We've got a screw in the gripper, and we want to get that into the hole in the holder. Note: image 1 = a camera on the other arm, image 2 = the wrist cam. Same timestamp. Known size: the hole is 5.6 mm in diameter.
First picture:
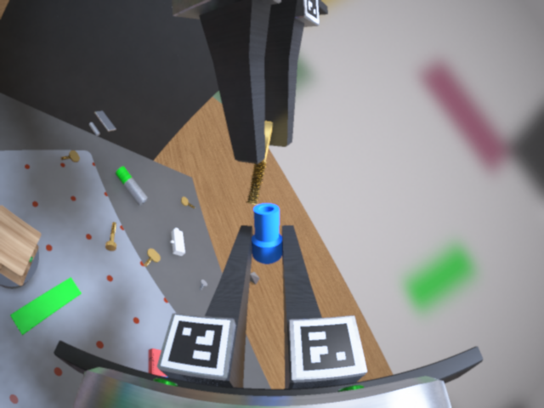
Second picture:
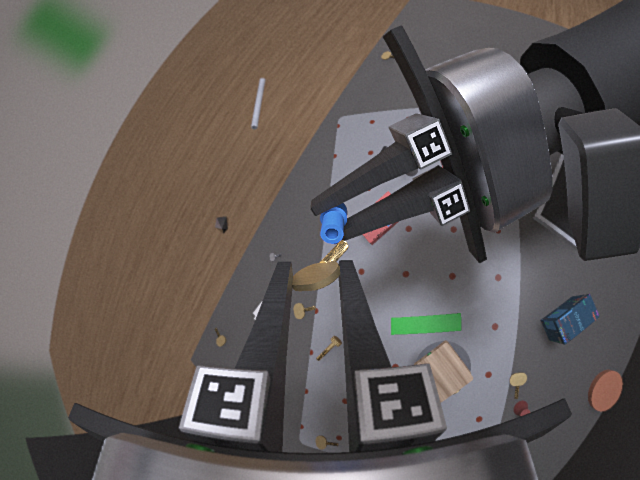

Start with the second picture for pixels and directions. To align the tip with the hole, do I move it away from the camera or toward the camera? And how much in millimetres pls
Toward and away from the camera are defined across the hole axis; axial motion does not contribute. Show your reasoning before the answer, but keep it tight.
The second picture: tip at [343, 245], hole at [331, 234]
The first picture: tip at [251, 203], hole at [266, 208]
Let g be the gap along the axis, d the offset away from the second picture's camera, and s the offset to the right in the second picture
s ≈ 5.5 mm
In the second picture it looks 4.1 mm out along the axis: 0.53 g + 0.85 d - 0.04 s = 4.1
In the first picture it looks 1.9 mm out along the axis: 0.9 g + 0.24 d - 0.36 s = 1.9
Solving: g = 3.5 mm, d = 2.9 mm
Final answer: Toward, 2.9 mm
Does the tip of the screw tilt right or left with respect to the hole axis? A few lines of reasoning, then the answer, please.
Tip at [343, 245]
30 mm back along its center line: [305, 286]
If it were straight, that would be at [341, 293]
The difference has a component of 36.9 px left
At about 2.82 px/mm, that's 36.9 / 2.82 = 13.1 mm
Its back end leans asin(13.1 / 30) = 26° that way, so its tip points right
Final answer: Right
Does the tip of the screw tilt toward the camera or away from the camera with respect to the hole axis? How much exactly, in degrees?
Toward, 2 degrees
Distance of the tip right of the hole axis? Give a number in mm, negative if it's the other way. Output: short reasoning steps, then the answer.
Tip at [343, 245], hole at [331, 234]
Gap along the axis ≈ 3.6 mm
Pushed straight in, it lands at [343, 240]
Its miss has a component of 12.4 px right
Scale that way ≈ 2.26 px/mm
Offset = 12.4 / 2.26 = 5.5 mm
Final answer: +5.5
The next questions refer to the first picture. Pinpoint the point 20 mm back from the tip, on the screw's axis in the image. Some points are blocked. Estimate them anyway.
[262, 152]
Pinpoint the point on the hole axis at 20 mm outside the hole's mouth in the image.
[265, 159]
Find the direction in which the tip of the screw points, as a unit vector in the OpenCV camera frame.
[-0.20, 0.98, 0.03]
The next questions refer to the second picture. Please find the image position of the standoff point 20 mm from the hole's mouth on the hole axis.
[328, 262]
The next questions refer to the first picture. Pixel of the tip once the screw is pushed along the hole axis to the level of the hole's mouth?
[252, 212]
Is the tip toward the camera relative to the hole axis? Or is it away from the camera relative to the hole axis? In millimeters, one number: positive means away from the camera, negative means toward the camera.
-2.8
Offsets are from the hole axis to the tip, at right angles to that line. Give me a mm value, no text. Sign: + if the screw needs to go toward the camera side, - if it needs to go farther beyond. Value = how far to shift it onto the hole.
-2.8
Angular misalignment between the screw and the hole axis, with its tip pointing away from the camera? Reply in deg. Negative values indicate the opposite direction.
-22
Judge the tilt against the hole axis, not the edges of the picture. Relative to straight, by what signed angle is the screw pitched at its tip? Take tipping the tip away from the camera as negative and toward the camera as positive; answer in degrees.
+22°
